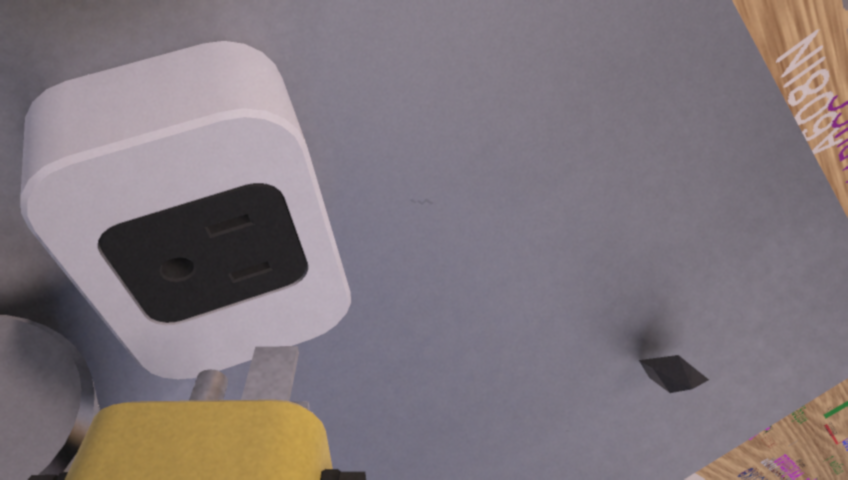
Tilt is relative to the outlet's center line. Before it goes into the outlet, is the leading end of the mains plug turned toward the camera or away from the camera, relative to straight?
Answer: away

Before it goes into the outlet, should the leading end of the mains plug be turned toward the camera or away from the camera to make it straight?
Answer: toward

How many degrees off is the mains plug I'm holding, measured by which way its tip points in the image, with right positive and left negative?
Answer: 20°

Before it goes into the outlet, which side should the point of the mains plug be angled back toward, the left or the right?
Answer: It should be angled back toward the left.

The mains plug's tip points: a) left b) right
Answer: b

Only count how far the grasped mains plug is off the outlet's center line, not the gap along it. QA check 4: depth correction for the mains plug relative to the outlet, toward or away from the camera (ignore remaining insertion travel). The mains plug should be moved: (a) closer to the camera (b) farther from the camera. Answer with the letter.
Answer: a

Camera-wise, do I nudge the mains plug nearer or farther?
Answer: nearer

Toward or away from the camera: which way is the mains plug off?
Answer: Away from the camera

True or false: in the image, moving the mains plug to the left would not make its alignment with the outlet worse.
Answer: True

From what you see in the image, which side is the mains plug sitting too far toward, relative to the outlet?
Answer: The right

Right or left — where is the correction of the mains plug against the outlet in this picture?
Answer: Left

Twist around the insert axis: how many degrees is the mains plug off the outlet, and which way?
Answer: 6°, clockwise

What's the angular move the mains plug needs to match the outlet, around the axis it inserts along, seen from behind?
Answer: 6 degrees counterclockwise

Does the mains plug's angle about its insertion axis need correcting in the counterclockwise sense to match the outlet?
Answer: Yes.
